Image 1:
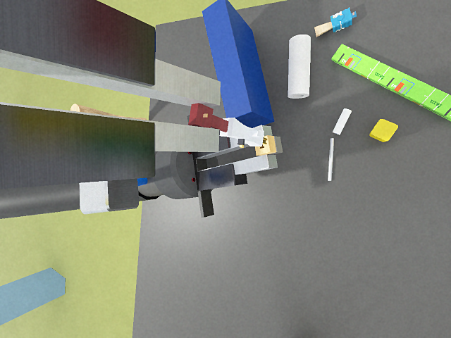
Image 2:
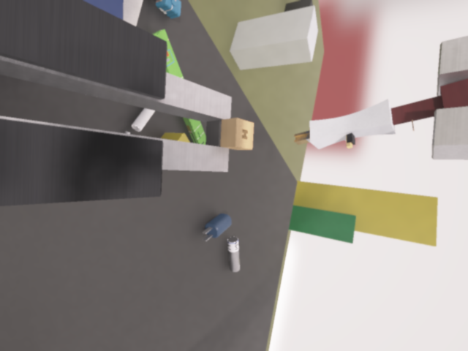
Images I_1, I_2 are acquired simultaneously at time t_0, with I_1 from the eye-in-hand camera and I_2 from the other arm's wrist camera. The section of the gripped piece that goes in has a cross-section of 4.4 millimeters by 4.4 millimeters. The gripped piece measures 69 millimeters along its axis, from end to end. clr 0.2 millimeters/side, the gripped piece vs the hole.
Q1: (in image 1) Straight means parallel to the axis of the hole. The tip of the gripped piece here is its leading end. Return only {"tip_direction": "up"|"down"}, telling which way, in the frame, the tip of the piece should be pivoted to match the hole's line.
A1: {"tip_direction": "up"}
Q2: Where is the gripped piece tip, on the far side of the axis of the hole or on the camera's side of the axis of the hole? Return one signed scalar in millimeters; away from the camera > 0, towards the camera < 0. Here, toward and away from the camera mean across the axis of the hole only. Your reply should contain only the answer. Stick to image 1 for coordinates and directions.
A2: -16.4
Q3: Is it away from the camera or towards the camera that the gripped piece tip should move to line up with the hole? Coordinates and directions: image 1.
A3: Away
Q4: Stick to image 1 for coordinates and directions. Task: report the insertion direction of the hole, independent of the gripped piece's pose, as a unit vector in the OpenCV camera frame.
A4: [0.67, -0.04, 0.74]
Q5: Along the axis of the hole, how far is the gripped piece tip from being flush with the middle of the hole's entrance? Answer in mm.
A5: 21.1 mm
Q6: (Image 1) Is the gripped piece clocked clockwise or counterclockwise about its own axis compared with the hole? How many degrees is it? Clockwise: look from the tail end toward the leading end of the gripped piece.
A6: Can't tell exactly from this view: somewhere between 29° clockwise and 10° counterclockwise. A closer look or another angle would help.
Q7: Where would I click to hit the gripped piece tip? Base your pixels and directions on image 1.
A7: [264, 141]
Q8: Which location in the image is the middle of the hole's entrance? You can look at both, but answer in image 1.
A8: [261, 145]
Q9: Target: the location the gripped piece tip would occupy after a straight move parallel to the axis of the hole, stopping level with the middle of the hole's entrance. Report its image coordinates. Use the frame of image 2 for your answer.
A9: [262, 141]
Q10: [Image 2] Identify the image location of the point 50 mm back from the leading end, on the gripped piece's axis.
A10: [415, 111]
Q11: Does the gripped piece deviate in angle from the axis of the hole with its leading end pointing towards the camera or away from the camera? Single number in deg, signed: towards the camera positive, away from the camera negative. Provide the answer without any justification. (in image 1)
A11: 3
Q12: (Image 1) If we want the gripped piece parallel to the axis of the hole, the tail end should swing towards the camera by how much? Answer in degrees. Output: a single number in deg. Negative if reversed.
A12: 3
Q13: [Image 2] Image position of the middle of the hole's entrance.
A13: [245, 134]
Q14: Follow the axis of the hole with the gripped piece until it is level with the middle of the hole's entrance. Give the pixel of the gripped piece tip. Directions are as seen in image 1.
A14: [278, 142]
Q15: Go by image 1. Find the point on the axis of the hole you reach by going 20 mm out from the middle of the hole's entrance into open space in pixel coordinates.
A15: [248, 144]
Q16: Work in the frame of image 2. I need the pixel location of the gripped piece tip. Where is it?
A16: [296, 139]
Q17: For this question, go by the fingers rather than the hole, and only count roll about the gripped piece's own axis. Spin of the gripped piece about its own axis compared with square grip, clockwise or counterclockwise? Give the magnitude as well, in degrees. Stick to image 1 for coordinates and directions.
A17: Unclear from this view: somewhere between 26° clockwise and 13° counterclockwise. I'd look again from closer, or from another side.
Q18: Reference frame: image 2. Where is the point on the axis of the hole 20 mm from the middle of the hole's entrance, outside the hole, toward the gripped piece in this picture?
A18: [278, 132]
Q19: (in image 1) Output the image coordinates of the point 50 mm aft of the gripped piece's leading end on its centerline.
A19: [218, 123]
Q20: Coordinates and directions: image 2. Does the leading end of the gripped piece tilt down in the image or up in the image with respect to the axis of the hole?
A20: Down
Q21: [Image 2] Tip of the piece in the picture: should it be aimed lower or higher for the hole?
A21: higher
